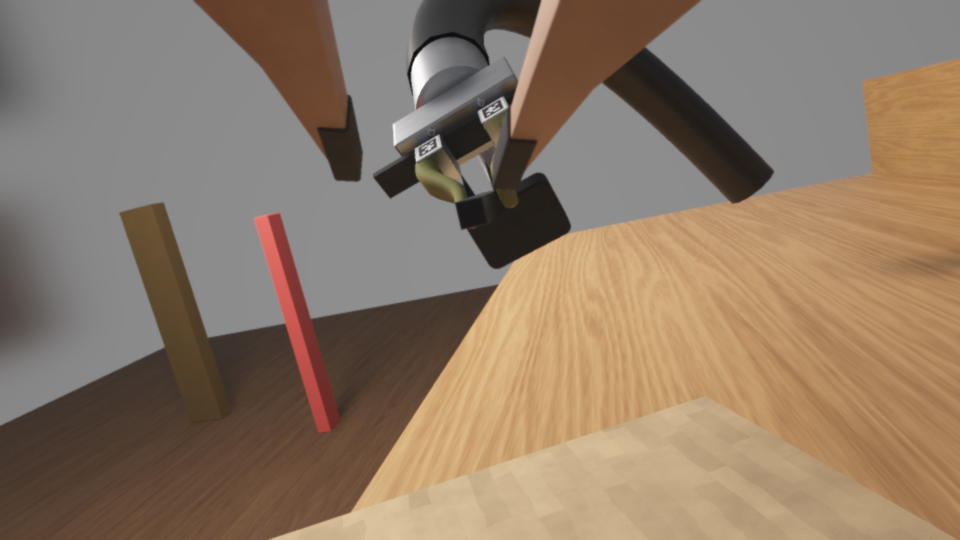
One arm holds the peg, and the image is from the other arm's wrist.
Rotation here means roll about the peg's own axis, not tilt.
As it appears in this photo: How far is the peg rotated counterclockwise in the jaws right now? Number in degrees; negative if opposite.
-16
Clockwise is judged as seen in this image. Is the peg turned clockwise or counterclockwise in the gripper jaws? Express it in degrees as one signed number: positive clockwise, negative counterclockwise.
16
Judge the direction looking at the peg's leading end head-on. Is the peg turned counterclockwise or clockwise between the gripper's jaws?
clockwise
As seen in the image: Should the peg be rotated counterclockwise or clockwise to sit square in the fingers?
counterclockwise
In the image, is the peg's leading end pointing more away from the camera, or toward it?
toward
